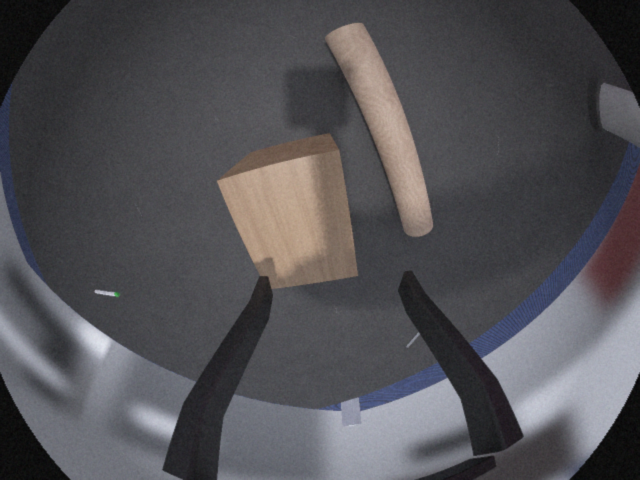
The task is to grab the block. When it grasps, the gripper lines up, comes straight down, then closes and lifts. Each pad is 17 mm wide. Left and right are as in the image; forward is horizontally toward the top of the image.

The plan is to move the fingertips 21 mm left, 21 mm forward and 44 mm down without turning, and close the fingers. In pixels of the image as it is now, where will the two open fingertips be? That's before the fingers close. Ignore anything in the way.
(246, 215) and (356, 211)

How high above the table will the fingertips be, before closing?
40 mm

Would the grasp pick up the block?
Yes

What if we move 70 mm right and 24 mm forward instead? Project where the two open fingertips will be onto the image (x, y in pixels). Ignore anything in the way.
(406, 250) and (502, 244)

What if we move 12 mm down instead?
(273, 271) and (395, 267)

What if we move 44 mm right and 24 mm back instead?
(347, 311) and (447, 300)

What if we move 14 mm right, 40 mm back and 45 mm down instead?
(303, 279) and (389, 275)
